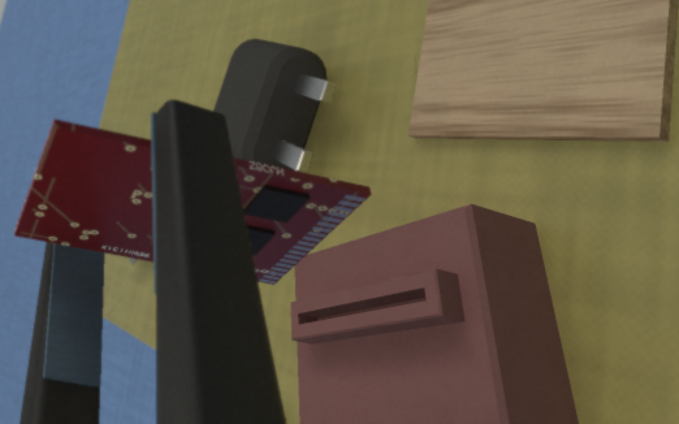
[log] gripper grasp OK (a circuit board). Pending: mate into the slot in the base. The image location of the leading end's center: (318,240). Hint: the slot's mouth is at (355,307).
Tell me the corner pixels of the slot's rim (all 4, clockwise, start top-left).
(298,313), (424,287), (426,300), (298,324)
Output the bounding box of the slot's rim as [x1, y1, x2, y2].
[298, 287, 426, 324]
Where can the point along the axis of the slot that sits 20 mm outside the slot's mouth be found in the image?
(279,290)
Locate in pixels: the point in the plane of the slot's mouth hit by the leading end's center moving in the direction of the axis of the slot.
(415,266)
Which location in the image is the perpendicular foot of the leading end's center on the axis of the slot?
(261,286)
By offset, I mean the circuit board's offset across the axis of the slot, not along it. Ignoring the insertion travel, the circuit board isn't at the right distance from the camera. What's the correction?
Move it farther from the camera.
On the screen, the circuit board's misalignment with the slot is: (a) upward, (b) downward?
(a) upward
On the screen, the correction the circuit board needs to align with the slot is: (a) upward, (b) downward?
(b) downward
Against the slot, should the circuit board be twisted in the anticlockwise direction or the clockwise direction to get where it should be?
clockwise
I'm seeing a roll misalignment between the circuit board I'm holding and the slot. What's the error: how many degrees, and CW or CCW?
11.3° CCW
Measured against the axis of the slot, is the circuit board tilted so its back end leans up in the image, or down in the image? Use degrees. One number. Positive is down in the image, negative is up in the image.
+2.5
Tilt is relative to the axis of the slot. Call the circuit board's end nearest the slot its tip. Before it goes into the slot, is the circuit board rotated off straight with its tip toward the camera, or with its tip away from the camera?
It's rotated with its tip toward the camera.
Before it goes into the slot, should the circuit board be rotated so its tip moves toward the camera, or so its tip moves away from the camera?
It should be rotated so its tip moves away from the camera.
